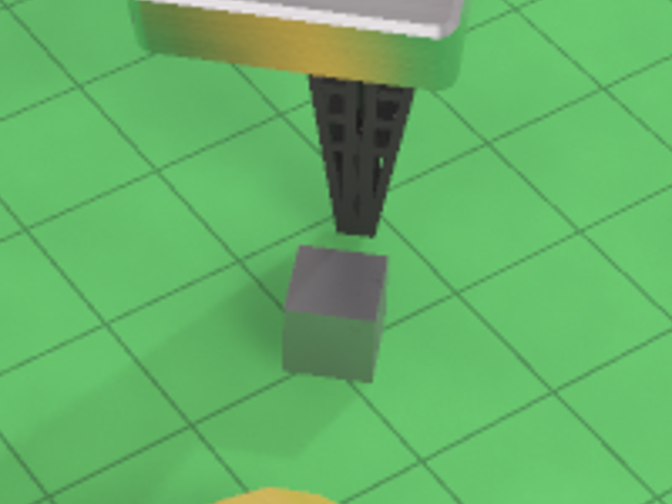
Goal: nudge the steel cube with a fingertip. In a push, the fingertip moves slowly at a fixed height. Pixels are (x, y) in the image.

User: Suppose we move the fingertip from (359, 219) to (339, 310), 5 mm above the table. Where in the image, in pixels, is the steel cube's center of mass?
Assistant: (335, 313)

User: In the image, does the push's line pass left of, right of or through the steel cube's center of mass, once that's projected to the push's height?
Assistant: Through it

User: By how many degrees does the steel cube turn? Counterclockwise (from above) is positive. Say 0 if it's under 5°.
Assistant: 0
